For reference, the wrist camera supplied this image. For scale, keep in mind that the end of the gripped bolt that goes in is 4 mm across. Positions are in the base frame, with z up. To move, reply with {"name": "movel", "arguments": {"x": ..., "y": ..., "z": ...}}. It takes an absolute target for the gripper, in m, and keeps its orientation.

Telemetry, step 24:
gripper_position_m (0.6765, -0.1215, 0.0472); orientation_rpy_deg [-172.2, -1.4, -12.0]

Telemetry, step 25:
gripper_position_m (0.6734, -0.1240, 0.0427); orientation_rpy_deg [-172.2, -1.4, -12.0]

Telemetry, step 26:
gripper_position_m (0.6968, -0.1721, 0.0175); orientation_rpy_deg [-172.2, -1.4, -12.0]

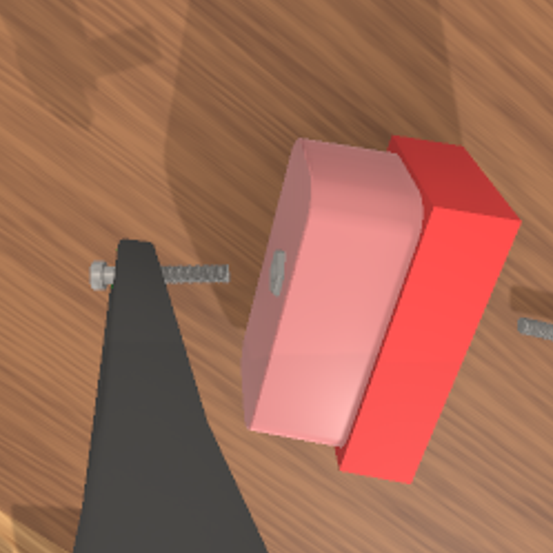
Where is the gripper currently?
(0.6968, -0.1721, 0.0175)
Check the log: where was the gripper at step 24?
(0.6765, -0.1215, 0.0472)
